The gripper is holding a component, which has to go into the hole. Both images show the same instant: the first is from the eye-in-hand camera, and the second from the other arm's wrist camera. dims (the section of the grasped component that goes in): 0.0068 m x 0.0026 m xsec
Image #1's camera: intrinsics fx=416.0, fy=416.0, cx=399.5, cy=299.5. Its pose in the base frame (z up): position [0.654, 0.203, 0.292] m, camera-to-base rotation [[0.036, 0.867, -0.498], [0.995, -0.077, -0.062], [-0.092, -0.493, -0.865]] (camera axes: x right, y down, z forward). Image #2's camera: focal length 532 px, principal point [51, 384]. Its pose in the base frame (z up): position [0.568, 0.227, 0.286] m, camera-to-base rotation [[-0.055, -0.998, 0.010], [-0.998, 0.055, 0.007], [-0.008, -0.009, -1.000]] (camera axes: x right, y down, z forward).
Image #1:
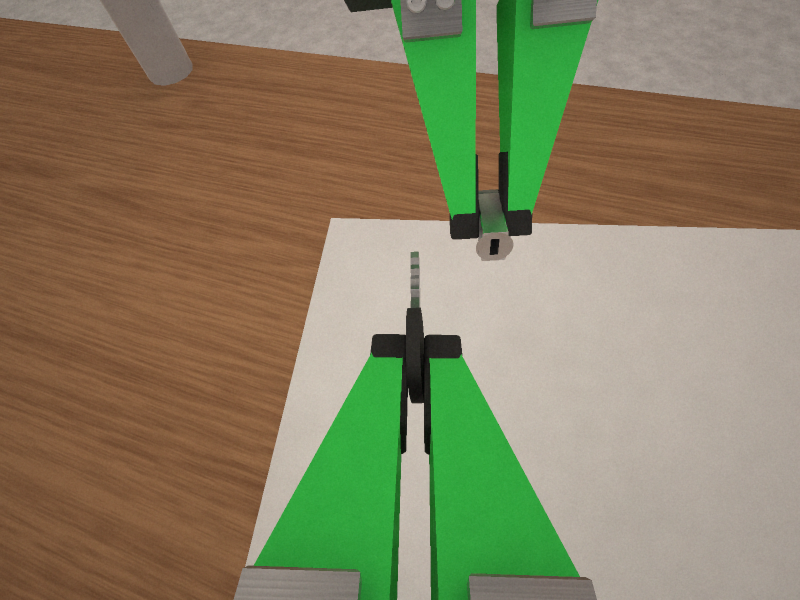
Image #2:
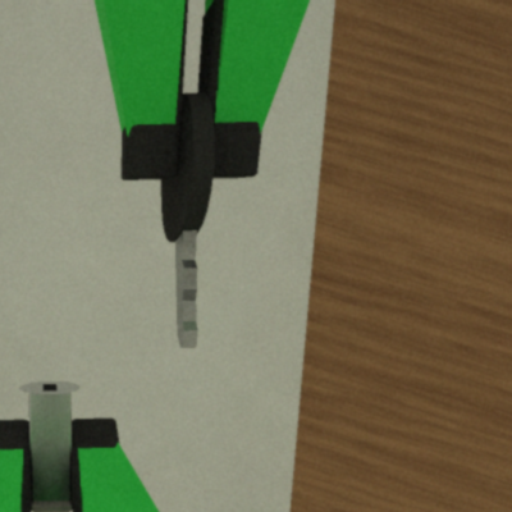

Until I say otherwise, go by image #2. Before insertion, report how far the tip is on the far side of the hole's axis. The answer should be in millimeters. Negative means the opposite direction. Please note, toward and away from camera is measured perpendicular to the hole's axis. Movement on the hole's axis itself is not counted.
-4
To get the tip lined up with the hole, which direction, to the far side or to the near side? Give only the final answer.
far side
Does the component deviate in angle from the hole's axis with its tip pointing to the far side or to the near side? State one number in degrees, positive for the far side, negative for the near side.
-14.2
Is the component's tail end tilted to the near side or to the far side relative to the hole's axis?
far side
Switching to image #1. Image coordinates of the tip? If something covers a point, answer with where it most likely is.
[414, 253]
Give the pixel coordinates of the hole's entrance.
[494, 246]
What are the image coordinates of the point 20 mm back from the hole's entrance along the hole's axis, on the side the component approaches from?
[502, 288]
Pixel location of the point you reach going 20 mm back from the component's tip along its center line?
[415, 308]
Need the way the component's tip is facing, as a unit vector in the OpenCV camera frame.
[0.00, -0.89, 0.46]
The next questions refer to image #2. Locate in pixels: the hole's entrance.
[49, 387]
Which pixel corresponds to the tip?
[188, 347]
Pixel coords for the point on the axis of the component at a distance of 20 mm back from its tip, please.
[186, 245]
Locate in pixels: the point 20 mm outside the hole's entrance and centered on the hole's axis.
[48, 291]
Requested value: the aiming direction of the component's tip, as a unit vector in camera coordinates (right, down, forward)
[0.01, 1.00, -0.05]
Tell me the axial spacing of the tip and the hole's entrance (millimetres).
9
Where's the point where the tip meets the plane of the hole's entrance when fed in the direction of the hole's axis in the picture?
[186, 393]
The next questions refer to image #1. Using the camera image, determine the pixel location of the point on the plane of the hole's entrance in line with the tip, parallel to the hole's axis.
[414, 235]
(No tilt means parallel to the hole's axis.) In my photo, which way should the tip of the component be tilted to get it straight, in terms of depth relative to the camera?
Away from the camera
